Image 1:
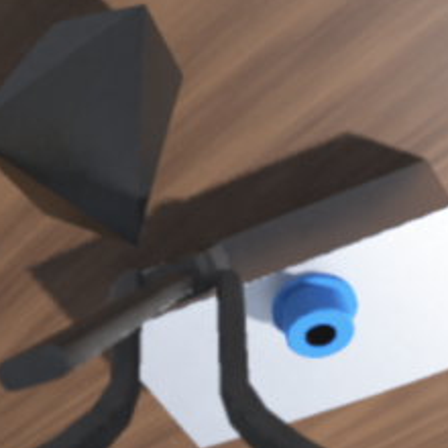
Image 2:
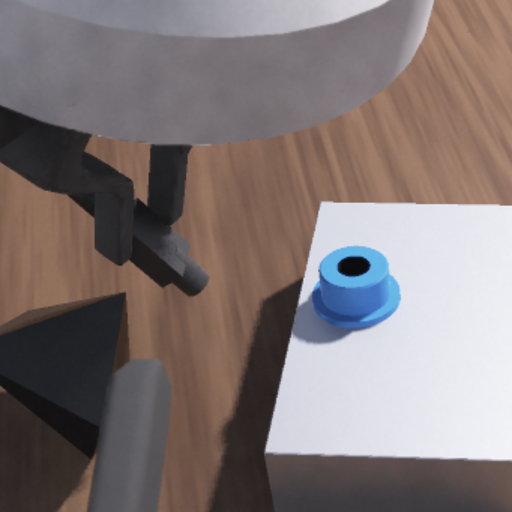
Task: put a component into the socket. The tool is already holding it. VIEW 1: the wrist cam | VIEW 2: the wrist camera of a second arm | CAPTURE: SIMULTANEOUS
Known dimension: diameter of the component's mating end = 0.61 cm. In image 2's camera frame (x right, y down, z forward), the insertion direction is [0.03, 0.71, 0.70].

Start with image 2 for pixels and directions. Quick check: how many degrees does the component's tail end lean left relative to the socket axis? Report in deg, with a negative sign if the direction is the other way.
33.8
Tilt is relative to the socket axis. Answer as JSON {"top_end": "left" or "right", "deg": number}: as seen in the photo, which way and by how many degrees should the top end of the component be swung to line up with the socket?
{"top_end": "right", "deg": 33.8}
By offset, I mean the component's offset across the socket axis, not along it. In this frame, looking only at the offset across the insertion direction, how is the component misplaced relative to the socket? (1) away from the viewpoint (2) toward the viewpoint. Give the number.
2
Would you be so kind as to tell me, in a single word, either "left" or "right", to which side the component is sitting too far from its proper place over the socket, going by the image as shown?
left
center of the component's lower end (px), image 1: [211, 261]
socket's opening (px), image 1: [320, 335]
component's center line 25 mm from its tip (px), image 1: [160, 291]
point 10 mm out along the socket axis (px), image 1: [328, 372]
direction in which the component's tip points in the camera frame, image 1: [0.33, -0.21, 0.92]
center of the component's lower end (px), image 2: [198, 285]
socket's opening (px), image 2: [353, 266]
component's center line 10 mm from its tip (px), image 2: [162, 253]
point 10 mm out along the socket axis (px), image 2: [349, 226]
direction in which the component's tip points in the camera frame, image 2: [0.58, 0.54, 0.61]
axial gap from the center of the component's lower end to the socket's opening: 0.0029 m
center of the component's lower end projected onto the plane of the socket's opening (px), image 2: [200, 296]
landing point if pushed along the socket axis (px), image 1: [211, 251]
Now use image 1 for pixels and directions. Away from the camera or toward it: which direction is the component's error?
Toward the camera.
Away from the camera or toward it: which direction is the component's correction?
Away from the camera.
